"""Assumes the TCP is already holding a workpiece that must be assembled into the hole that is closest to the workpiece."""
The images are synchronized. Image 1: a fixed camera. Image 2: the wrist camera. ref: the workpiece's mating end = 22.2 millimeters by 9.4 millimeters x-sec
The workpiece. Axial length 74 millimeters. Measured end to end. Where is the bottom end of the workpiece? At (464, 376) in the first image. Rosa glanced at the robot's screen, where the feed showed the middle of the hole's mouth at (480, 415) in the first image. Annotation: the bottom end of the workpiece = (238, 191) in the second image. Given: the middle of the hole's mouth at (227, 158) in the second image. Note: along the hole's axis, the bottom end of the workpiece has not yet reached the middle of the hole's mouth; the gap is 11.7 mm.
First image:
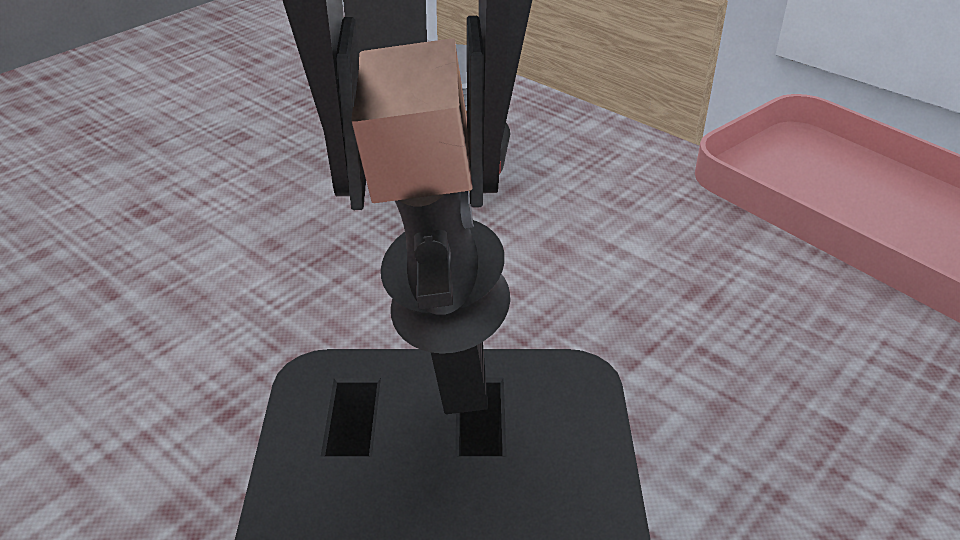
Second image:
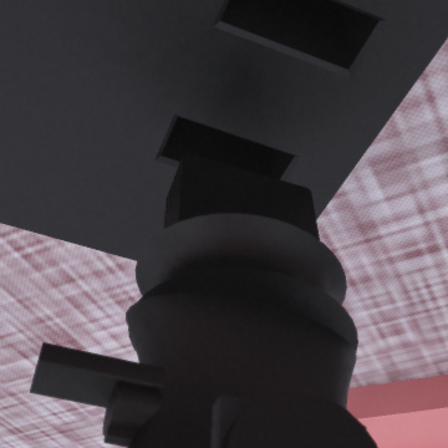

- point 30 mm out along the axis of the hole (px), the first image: (481, 317)
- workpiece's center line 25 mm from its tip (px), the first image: (448, 291)
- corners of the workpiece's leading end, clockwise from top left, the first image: (444, 346), (482, 341), (487, 409), (446, 414)
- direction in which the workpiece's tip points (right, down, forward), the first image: [0.13, 0.77, 0.62]
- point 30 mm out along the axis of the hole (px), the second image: (221, 287)
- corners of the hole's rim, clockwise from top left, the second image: (177, 119), (294, 158), (272, 194), (160, 158)
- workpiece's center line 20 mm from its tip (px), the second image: (241, 272)
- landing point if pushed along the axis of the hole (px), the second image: (239, 146)
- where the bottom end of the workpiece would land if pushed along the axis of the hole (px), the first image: (465, 412)

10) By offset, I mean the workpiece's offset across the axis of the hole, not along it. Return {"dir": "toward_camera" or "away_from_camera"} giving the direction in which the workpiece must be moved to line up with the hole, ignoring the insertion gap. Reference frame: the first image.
{"dir": "toward_camera"}

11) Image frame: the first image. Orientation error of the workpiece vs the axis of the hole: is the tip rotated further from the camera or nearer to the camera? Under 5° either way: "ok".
ok

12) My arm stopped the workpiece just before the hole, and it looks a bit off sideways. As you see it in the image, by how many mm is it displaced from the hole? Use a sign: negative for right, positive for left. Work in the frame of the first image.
+4 mm

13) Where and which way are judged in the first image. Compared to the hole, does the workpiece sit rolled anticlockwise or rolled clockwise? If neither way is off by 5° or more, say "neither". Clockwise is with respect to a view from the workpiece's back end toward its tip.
neither

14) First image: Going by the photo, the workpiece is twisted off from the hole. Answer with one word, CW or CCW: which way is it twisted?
CCW
